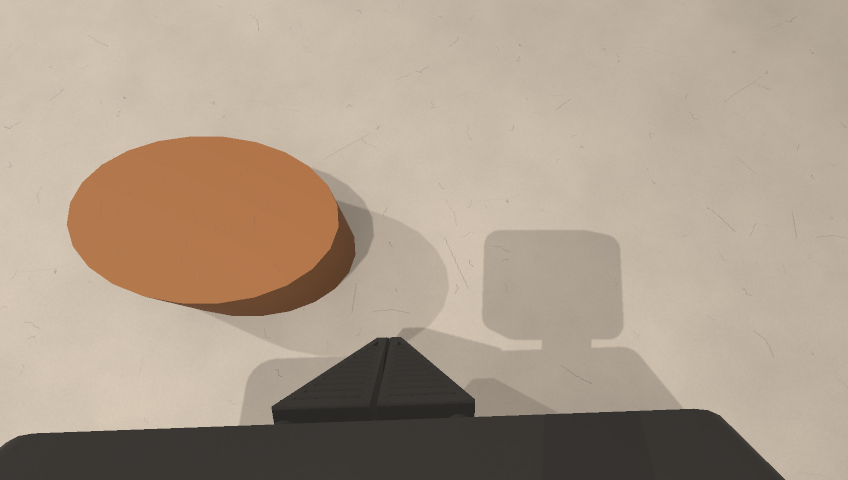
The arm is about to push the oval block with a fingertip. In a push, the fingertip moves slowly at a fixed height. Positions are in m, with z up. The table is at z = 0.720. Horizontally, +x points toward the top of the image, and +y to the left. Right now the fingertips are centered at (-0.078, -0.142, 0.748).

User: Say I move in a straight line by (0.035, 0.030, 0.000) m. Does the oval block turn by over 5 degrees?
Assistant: Yes

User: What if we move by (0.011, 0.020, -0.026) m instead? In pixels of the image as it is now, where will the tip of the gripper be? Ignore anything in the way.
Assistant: (344, 324)
